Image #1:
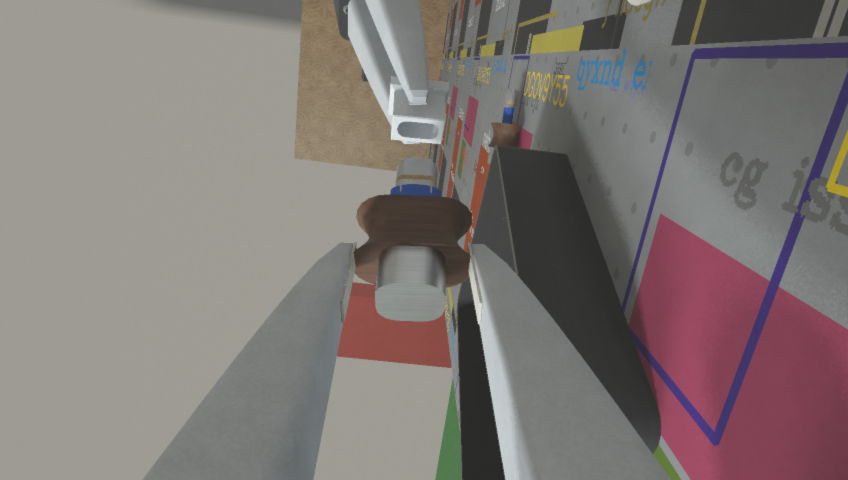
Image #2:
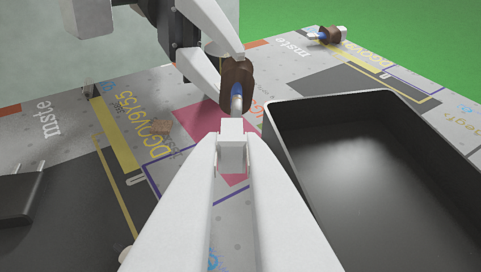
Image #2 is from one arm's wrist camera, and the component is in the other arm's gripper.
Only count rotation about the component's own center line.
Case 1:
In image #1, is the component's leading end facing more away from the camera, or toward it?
Away
